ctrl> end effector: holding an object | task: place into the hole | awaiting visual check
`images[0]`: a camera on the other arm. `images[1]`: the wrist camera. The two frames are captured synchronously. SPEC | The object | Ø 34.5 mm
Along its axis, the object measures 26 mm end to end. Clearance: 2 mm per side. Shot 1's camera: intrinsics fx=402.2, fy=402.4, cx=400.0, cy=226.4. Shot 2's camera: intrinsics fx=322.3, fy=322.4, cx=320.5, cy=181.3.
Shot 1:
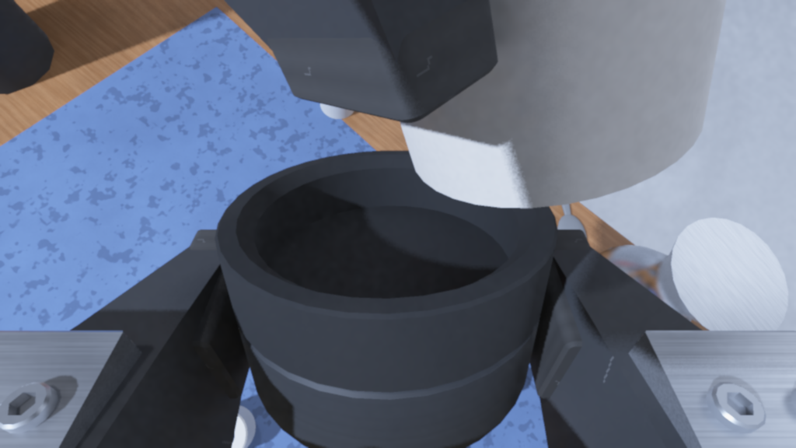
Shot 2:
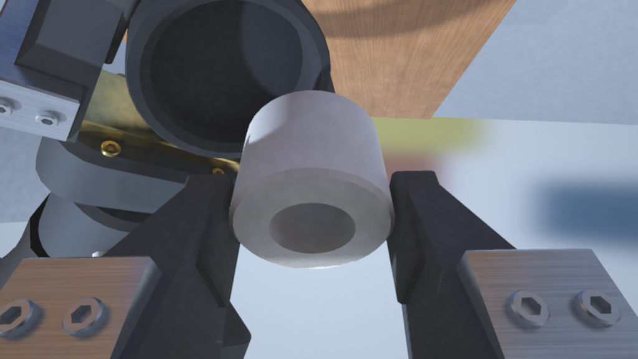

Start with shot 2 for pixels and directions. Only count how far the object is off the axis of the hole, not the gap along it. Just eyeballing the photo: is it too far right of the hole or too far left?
It's too far right.

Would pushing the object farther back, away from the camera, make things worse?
Yes

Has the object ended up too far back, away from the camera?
Yes

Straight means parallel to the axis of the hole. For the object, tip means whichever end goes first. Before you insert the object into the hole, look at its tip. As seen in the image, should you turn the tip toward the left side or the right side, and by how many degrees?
The left side, 17 degrees

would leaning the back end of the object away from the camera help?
yes
